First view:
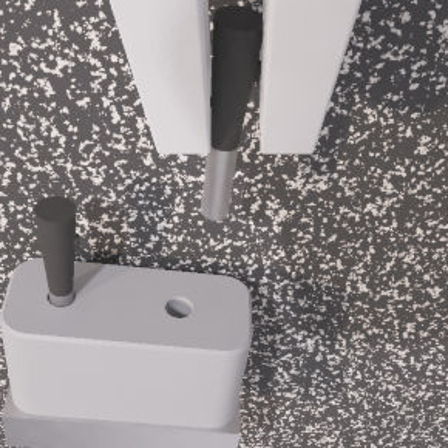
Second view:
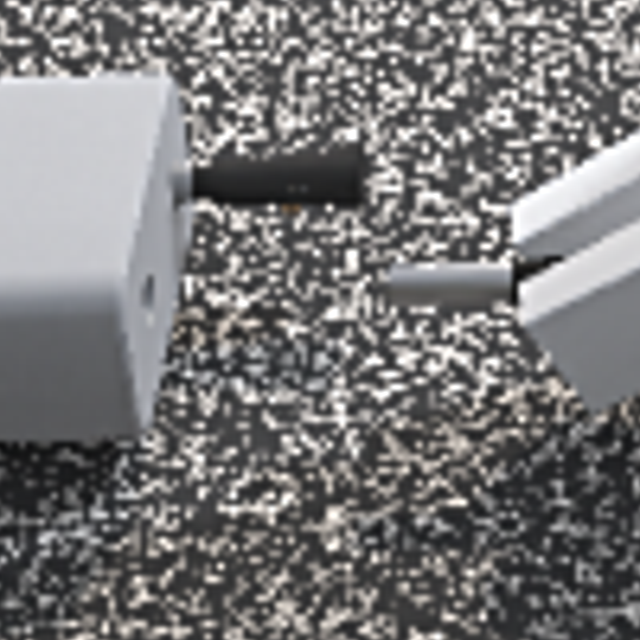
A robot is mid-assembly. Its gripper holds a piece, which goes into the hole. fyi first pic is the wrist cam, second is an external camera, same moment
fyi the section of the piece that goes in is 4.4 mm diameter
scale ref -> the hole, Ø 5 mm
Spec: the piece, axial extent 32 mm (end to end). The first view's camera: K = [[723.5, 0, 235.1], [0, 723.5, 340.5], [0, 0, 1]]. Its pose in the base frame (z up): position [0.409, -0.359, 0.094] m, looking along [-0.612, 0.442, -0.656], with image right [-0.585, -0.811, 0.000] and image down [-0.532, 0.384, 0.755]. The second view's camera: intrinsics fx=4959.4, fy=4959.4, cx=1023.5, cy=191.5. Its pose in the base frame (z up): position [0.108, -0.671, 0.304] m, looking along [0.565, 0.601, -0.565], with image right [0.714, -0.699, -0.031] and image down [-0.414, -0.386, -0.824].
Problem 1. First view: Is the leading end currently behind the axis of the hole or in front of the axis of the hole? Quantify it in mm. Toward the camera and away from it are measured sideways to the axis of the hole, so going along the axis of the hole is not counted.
3.2 mm in front

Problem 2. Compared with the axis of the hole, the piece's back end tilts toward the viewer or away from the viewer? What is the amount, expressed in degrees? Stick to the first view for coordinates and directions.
0°
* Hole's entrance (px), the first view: (178, 307)
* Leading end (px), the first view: (214, 212)
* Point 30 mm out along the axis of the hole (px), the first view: (192, 178)
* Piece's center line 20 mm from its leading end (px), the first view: (229, 99)
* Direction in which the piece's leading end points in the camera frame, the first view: [-0.13, 0.65, 0.75]
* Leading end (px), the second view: (390, 286)
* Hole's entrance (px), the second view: (149, 299)
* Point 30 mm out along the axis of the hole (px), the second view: (430, 289)
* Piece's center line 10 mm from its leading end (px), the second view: (484, 283)
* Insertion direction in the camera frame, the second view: [-1.00, 0.03, 0.00]
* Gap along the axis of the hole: 26.3 mm
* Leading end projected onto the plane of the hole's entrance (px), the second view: (140, 295)
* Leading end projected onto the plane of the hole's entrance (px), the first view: (198, 322)
